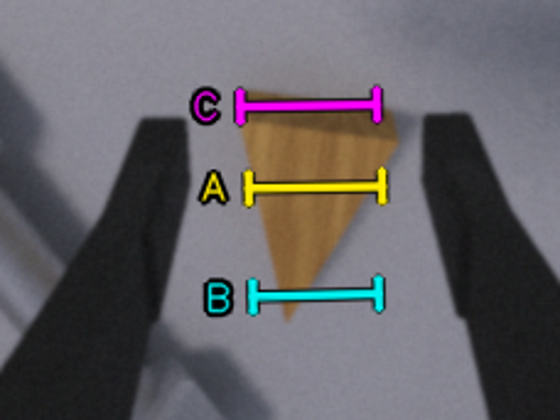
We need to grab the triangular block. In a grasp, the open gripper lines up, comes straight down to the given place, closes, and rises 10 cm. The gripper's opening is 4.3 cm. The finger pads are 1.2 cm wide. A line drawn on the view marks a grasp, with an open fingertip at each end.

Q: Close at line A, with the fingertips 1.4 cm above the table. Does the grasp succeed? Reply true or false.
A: true
